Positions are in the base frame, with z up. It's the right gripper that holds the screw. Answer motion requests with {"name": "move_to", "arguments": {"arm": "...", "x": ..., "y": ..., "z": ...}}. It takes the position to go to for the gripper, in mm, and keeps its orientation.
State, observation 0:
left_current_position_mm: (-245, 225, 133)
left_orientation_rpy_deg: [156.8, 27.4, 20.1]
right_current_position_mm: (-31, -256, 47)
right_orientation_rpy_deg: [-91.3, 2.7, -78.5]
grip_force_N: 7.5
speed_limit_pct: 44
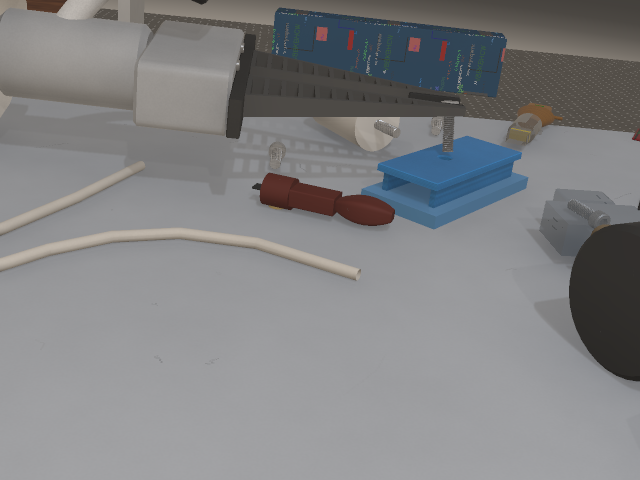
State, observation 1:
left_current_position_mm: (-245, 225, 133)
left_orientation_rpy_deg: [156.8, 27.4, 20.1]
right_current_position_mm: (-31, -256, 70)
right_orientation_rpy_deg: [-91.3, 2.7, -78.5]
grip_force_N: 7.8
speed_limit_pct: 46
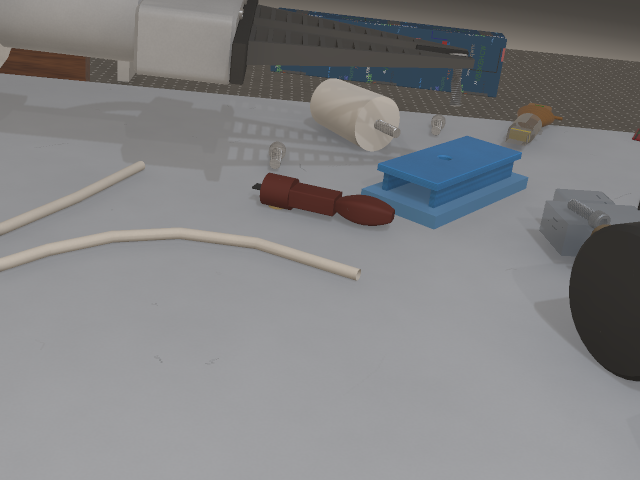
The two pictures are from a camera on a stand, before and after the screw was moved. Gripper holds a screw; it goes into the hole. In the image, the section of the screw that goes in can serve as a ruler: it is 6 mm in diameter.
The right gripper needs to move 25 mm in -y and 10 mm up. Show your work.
Now at (-31, -256, 70)
Move by (0, -25, 10)
x: -31 + 0 = -31
y: -256 - 25 = -281
z: 70 + 10 = 80
So: {"name": "move_to", "arguments": {"arm": "right", "x": -31, "y": -281, "z": 80}}
